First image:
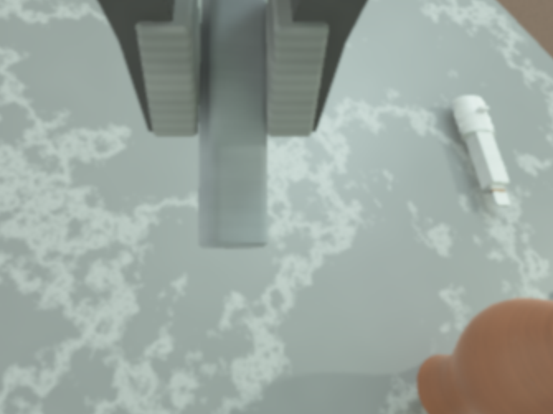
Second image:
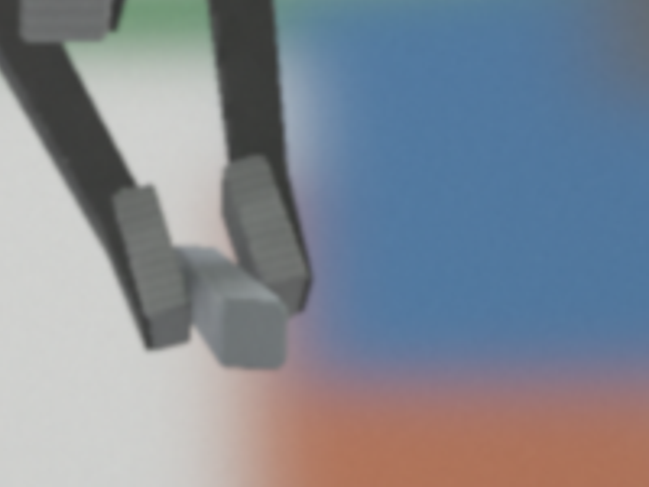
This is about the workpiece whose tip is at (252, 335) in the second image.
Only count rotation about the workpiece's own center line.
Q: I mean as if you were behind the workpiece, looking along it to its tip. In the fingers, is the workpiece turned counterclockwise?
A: Yes
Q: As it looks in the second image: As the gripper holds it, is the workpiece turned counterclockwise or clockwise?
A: Clockwise
